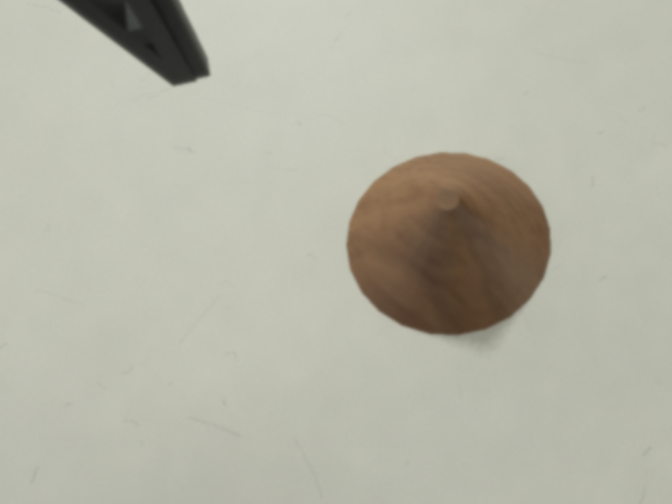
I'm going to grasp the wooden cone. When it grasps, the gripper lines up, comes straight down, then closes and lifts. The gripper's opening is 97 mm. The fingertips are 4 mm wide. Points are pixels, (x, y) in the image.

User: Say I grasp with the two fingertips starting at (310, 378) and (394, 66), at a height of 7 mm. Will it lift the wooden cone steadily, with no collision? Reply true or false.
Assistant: false
